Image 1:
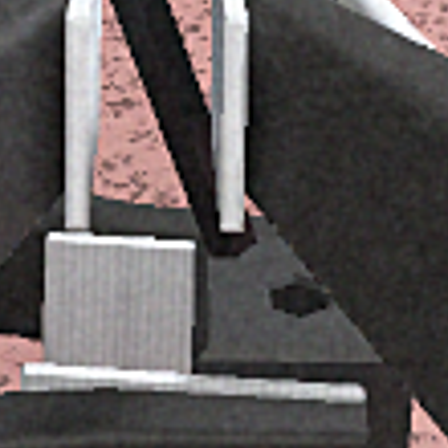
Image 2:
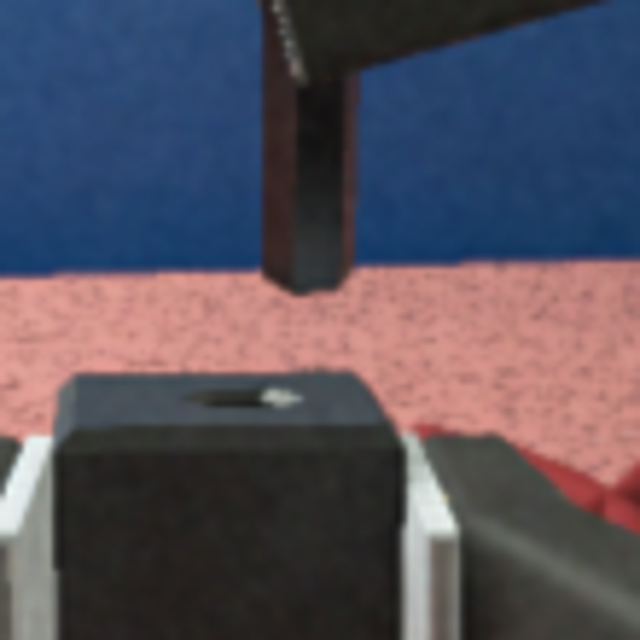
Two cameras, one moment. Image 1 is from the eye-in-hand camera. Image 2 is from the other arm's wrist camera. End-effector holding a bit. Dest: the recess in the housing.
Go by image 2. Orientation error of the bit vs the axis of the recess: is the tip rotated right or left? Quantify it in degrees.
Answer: 0°
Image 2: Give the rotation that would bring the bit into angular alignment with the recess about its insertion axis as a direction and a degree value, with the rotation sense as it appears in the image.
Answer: clockwise 9 deg
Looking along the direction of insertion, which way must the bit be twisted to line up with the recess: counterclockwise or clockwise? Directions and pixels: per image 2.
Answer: clockwise
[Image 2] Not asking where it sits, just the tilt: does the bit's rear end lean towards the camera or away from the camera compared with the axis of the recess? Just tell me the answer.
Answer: towards
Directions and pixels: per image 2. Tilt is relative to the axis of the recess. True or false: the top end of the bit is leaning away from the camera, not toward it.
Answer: False
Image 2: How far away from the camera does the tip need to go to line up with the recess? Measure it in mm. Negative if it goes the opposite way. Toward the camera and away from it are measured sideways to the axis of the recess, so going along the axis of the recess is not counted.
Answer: +6.4
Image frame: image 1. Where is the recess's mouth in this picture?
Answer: (297, 295)
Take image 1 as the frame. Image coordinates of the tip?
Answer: (232, 245)
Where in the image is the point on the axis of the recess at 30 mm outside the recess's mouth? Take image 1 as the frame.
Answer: (312, 19)
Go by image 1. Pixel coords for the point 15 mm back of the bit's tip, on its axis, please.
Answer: (181, 112)
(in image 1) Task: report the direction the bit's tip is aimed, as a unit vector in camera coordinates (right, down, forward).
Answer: [0.33, 0.83, 0.45]
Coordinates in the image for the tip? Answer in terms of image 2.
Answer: (307, 278)
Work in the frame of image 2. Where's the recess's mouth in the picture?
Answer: (240, 397)
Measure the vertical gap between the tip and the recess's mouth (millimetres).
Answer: 8.0
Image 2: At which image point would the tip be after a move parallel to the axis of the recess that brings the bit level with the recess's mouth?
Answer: (306, 417)
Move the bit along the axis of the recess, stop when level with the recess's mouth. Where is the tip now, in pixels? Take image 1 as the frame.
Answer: (230, 315)
